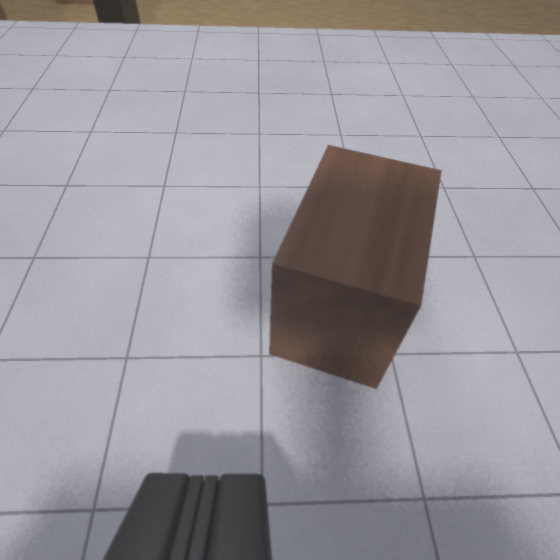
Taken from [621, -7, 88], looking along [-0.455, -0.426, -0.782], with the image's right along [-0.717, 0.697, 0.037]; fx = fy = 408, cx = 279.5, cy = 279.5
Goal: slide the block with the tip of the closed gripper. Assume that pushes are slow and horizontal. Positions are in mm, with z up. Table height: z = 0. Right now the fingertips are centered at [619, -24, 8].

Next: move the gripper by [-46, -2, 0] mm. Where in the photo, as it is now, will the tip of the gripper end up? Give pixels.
[362, 336]

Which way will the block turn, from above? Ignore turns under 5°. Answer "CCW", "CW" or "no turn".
CCW

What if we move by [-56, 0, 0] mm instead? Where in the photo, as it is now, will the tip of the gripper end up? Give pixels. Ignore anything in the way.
[394, 317]
